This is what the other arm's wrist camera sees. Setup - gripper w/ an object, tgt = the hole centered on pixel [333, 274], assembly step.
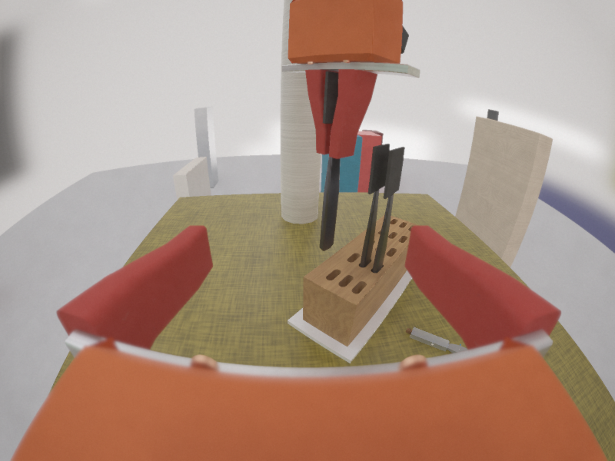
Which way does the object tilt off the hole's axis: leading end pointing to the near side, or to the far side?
Near side

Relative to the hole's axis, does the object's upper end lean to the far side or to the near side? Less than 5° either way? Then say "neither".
neither

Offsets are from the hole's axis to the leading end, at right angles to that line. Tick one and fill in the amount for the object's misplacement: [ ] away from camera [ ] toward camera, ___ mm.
Away from camera, 13 mm

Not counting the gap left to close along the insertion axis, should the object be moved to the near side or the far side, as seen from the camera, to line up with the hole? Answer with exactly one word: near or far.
near

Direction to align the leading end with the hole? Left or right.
Right

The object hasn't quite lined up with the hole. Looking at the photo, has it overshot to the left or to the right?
It has overshot to the left.

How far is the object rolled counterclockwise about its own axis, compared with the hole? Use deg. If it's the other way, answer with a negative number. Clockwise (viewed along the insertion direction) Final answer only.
-7

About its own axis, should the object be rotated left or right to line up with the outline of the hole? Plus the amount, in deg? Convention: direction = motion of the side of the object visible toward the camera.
Right, 7°

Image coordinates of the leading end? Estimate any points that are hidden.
(326,248)

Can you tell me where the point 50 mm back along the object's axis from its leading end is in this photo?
(331,198)

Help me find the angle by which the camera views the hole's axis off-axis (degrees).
51°

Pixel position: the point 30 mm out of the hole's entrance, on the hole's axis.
(336,247)

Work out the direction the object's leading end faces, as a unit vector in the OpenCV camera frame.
[-0.05, 0.89, 0.46]

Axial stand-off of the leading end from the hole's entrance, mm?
20 mm

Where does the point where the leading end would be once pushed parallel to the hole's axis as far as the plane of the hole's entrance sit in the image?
(324,265)

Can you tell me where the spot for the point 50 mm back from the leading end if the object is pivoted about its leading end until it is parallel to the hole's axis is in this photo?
(329,198)

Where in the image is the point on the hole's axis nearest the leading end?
(335,257)

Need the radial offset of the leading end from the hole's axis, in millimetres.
16 mm
